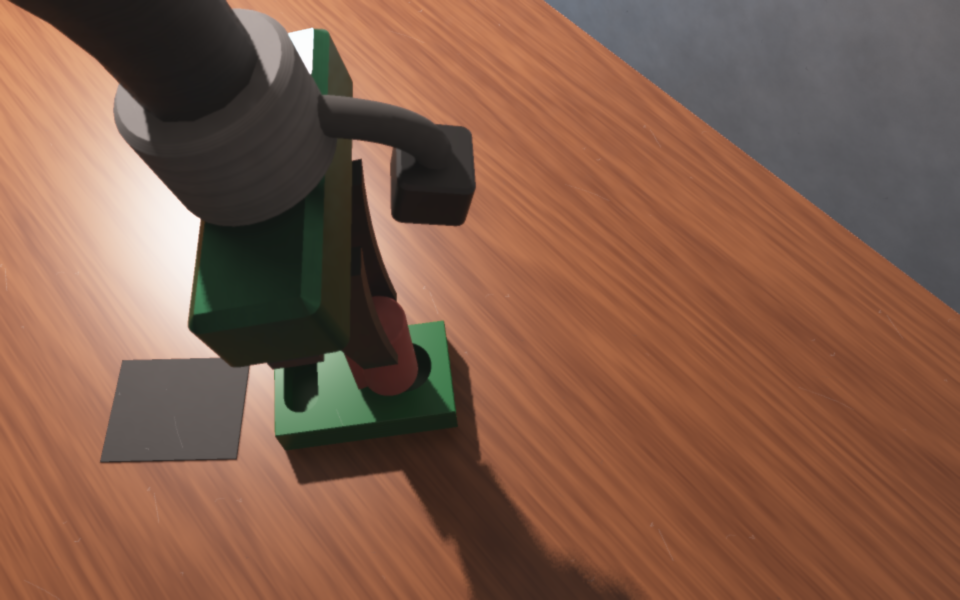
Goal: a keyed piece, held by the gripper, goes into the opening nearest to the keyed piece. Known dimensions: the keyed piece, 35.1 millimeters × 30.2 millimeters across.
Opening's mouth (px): [404, 366]
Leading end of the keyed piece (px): [390, 371]
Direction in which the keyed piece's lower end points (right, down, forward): [0.04, 0.49, 0.87]
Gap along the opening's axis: 0.003 m
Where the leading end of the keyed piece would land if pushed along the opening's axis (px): [391, 373]
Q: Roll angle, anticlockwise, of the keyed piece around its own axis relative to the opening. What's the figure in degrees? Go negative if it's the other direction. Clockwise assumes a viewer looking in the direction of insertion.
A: 16
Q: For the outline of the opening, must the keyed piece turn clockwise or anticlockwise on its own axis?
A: Clockwise
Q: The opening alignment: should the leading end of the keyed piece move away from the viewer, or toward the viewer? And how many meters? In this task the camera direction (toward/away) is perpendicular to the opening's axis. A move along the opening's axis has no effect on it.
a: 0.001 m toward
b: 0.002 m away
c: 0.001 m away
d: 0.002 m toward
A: b
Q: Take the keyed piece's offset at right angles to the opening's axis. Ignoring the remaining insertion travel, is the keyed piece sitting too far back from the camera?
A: No.
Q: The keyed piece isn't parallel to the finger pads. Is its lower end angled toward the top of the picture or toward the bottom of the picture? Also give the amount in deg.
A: Unclear from this view: somewhere between 17° up and 12° down. I'd look again from closer, or from another side.
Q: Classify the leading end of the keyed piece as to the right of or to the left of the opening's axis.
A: Left
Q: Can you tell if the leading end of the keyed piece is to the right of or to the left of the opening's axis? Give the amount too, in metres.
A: 0.008 m left
